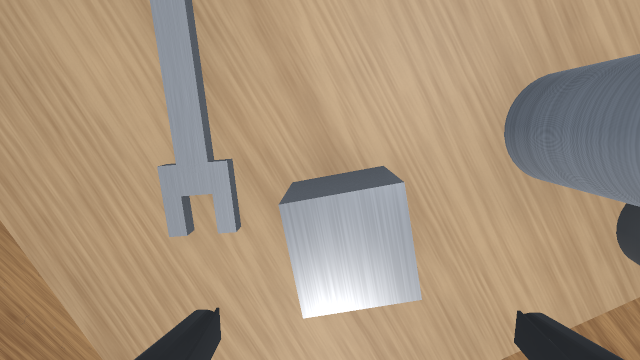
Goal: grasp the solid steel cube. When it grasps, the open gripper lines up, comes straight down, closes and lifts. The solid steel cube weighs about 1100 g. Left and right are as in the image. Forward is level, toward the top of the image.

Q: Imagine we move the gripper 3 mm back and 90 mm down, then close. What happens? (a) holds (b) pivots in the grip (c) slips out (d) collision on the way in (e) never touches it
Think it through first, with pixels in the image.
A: Open fingertips: (272, 230) and (421, 230)
Their height above the table: 13 mm
Way in: clear.
The fingers overlap it by 40 mm from their tips.
Width at the pads: 54 mm
Once gripped, the pads press on it about 10° from head-on.
Weight: about 1100 g
Center of mass: (348, 232), 3 mm horizontally from the middle of where it's gripped
The pads can hold that.
Answer: a
